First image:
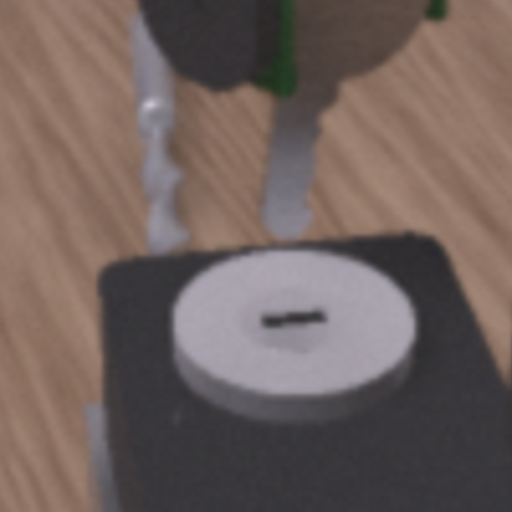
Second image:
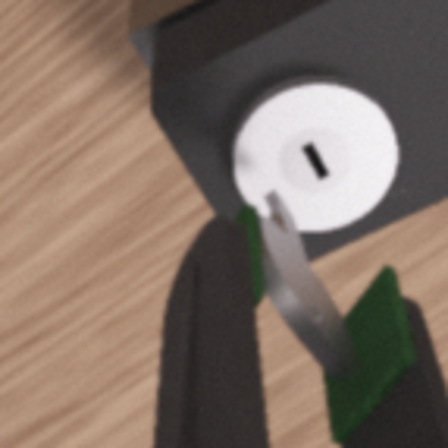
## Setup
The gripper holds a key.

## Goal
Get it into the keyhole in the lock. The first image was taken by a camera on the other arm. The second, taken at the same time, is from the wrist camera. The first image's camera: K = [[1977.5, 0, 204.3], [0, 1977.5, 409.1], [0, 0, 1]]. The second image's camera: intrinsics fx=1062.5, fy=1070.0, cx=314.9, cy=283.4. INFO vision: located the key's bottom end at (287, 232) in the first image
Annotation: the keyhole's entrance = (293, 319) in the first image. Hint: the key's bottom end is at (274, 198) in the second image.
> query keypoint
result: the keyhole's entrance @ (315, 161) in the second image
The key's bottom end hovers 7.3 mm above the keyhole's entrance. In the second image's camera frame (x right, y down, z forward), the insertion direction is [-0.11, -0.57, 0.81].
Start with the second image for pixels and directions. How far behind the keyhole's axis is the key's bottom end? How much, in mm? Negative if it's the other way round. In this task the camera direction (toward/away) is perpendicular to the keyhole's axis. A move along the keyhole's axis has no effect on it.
1.9

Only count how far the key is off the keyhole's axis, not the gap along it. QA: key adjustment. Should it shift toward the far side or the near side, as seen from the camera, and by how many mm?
Near side, 1.9 mm

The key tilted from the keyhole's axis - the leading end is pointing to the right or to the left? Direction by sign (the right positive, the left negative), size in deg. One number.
-3

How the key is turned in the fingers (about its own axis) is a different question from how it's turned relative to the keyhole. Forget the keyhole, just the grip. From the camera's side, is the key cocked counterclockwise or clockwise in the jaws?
clockwise

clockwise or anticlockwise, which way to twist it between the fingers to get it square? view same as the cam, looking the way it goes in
anticlockwise

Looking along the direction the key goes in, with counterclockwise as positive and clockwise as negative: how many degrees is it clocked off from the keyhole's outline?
7°

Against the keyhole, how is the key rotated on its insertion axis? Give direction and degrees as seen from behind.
Anticlockwise 7°

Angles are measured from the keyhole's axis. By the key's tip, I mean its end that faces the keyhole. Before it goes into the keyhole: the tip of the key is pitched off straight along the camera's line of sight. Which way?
Away from the lens
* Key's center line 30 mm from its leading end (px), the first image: (315, 35)
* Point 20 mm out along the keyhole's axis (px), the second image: (328, 216)
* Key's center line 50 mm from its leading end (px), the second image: (314, 340)
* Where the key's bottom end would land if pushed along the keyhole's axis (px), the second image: (271, 178)
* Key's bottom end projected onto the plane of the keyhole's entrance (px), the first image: (285, 278)

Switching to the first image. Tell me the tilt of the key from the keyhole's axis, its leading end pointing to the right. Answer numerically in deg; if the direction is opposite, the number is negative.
-5

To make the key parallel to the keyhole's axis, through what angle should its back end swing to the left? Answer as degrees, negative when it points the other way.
5
